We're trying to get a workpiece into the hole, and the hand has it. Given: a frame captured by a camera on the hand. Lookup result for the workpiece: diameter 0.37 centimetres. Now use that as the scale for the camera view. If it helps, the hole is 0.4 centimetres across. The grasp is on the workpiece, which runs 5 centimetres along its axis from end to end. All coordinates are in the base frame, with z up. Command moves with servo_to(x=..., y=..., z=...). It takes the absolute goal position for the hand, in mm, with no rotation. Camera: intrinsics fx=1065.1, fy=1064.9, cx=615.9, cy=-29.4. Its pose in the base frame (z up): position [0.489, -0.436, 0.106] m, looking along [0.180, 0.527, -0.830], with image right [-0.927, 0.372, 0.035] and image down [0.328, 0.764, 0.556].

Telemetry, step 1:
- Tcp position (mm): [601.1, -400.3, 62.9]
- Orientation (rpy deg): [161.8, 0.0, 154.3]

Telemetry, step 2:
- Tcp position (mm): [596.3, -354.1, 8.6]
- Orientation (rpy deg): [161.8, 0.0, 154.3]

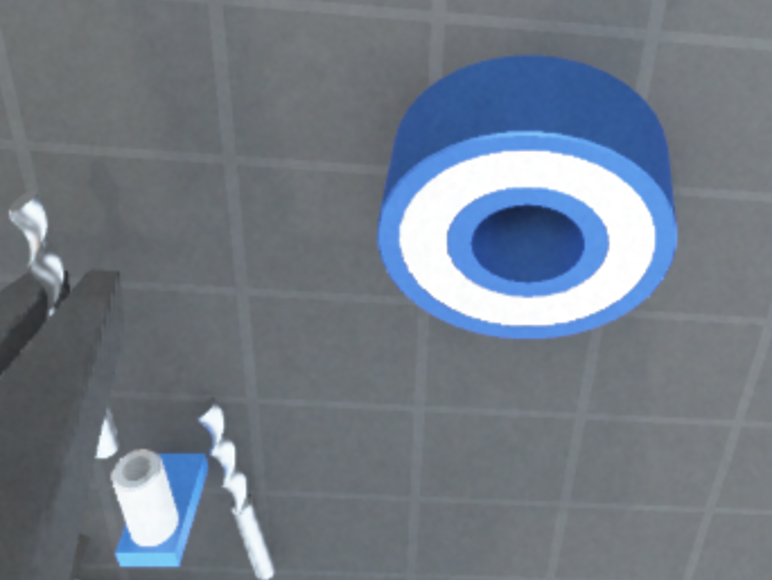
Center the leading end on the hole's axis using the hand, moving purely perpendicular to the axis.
servo_to(x=594.6, y=-353.3, z=6.5)

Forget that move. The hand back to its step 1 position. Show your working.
Now at [596.3, -354.1, 8.6]
Move by [4.8, -46.2, 54.3]
x: 596.3 + 4.8 = 601.1
y: -354.1 - 46.2 = -400.3
z: 8.6 + 54.3 = 62.9
So: servo_to(x=601.1, y=-400.3, z=62.9)

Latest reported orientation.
[161.8, 0.0, 154.3]
